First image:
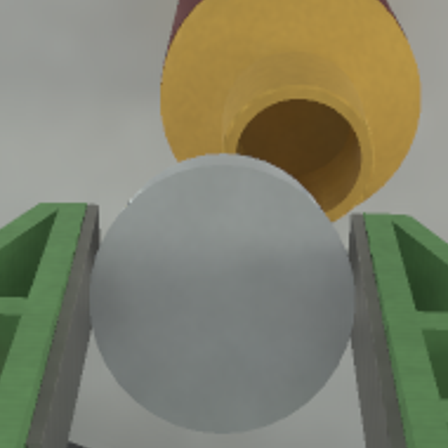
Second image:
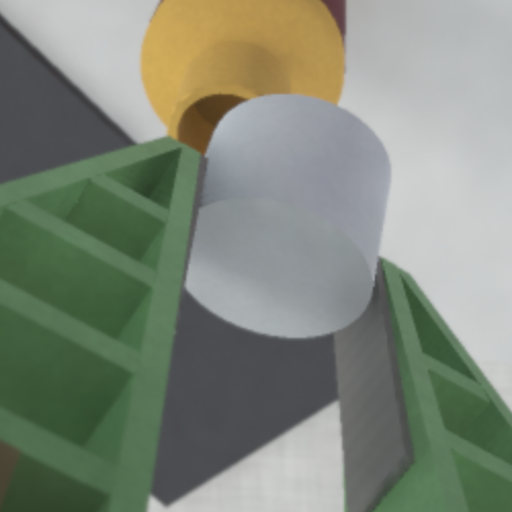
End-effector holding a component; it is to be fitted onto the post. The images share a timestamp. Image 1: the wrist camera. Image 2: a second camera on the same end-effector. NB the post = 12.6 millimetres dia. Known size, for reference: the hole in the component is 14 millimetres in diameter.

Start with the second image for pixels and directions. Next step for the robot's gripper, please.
Swing the component's tail end 6° right and 15° towards the camera, pivoting on its leading end. Move the component 7.8 mm left and 3.3 mm away from the camera. Then slide it straight on.
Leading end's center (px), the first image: [223, 268]
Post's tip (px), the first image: [298, 159]
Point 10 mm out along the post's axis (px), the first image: [304, 204]
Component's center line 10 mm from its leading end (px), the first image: [222, 289]
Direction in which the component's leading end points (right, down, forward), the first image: [0.01, 0.05, 1.00]
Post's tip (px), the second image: [225, 137]
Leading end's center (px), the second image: [300, 163]
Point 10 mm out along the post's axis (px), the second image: [213, 188]
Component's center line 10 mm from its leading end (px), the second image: [278, 241]
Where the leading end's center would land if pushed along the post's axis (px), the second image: [304, 122]
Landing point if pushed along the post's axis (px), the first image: [224, 227]
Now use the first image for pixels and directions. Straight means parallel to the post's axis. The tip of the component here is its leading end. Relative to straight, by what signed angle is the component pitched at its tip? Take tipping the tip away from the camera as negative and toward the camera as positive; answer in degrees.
-16°
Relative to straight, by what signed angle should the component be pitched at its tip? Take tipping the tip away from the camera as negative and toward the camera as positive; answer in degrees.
+16°
